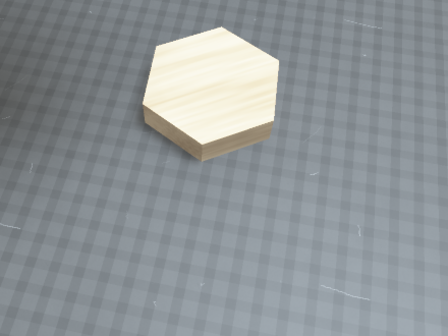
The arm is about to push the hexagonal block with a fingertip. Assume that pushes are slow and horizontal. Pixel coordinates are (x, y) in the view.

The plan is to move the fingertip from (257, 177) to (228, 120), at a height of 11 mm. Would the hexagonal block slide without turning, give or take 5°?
Yes.
